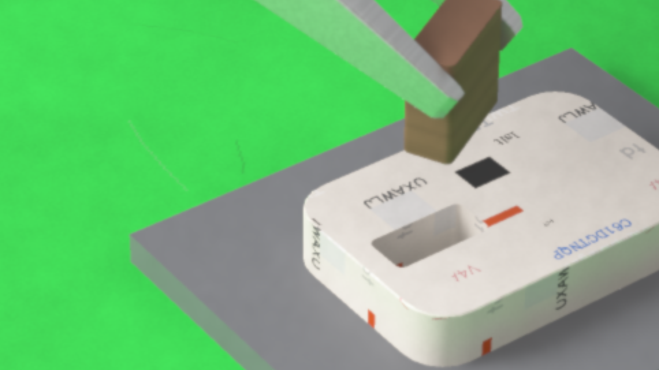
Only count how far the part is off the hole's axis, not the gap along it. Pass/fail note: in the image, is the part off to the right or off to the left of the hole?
Off to the right
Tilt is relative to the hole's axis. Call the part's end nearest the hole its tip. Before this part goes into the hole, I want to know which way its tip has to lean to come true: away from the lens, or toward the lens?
Toward the lens
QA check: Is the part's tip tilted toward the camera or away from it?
The tip is tilted 3.4° away from the camera.
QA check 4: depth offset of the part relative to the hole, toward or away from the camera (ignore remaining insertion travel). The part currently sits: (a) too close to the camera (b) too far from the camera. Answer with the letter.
a
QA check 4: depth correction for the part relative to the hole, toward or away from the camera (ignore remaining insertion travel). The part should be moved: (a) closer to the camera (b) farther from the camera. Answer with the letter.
b
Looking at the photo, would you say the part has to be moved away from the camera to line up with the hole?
Yes
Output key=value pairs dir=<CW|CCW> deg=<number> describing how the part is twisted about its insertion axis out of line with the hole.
dir=CCW deg=27.2
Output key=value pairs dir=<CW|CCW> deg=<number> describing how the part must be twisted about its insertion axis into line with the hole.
dir=CW deg=27.2
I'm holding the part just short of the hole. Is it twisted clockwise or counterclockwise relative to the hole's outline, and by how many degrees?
Counterclockwise, 27.2 degrees.
